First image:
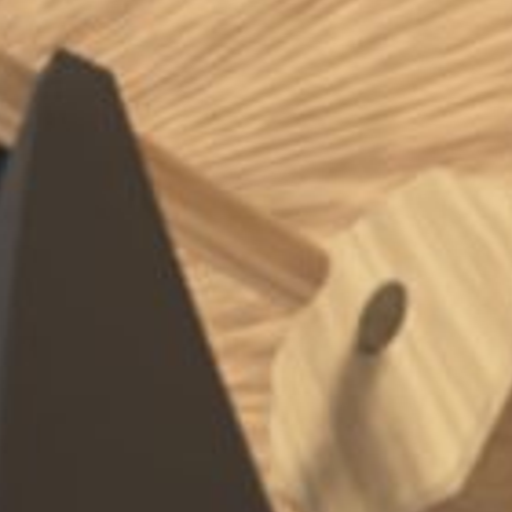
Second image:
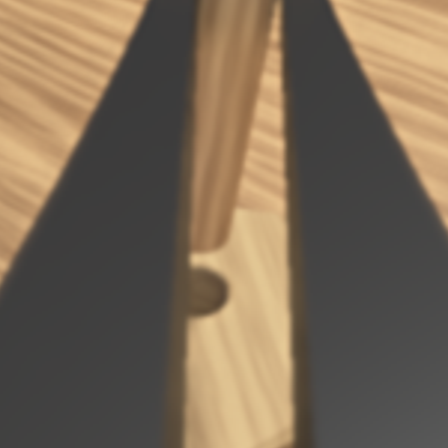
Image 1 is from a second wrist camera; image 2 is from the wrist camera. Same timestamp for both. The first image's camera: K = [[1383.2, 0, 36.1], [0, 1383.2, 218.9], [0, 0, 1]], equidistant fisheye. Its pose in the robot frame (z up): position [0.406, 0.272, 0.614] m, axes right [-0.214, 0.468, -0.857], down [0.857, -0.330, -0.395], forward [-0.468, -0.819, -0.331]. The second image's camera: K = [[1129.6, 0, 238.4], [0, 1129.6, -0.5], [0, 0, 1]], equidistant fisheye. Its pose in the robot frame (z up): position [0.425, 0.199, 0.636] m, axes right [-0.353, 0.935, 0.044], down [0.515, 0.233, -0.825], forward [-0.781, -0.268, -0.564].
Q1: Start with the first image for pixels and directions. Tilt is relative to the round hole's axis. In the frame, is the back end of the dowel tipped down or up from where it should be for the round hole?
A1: up
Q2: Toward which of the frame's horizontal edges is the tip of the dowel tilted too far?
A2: Toward the bottom edge
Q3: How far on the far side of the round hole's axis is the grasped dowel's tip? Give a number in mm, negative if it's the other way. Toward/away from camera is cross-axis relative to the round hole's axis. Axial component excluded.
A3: 0.1
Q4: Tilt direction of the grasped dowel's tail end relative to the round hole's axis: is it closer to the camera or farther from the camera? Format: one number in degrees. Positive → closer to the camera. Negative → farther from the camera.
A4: 3
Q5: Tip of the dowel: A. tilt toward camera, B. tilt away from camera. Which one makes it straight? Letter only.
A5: A
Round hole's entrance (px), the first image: (379, 317)
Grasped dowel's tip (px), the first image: (304, 278)
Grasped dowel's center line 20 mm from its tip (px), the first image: (159, 189)
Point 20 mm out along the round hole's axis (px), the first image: (233, 246)
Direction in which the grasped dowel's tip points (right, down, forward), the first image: [0.80, 0.45, 0.39]
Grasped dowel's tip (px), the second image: (197, 229)
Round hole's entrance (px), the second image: (194, 290)
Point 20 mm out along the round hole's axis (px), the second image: (197, 173)
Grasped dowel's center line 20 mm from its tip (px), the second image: (220, 100)
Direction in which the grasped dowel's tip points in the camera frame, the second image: [-0.14, 0.82, 0.56]
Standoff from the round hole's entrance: 10.7 mm
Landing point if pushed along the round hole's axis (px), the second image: (195, 289)
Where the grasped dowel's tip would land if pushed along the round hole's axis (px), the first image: (380, 315)
